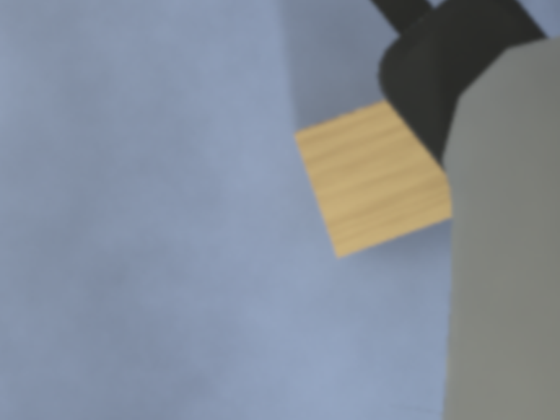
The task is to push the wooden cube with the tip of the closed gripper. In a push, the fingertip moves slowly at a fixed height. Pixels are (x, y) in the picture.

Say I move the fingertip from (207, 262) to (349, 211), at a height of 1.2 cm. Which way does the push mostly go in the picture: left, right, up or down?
right

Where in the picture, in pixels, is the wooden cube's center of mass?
(374, 170)

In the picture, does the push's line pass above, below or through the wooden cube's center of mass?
Below it

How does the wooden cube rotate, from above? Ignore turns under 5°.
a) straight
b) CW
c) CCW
c
